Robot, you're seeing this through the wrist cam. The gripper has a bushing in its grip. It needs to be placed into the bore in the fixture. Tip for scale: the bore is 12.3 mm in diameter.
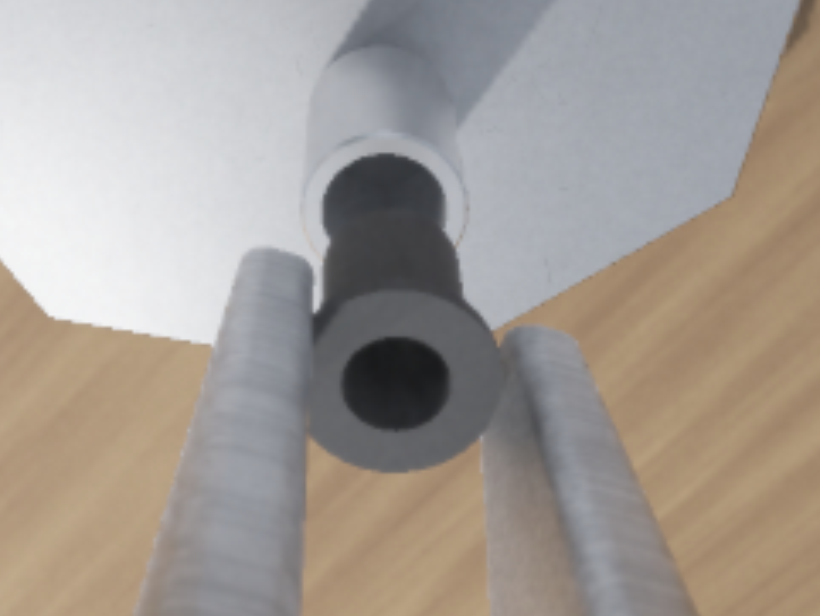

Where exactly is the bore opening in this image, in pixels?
(384, 212)
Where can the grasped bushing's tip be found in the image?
(390, 271)
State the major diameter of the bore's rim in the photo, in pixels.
127 px
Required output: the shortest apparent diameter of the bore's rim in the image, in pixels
115 px
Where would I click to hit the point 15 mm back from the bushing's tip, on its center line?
(394, 357)
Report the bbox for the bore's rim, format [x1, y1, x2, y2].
[321, 153, 447, 268]
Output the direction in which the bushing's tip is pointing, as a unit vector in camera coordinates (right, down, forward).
[0.02, -0.47, 0.88]
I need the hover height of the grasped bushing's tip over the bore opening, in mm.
16.5 mm
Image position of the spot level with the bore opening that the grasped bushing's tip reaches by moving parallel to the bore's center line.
(387, 194)
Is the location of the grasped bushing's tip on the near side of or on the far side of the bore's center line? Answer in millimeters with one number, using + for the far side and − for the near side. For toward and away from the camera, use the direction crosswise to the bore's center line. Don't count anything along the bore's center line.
-1.9
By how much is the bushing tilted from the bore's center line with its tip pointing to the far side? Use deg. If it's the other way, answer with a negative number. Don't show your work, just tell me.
0.0
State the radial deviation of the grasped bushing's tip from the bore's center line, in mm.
1.9 mm
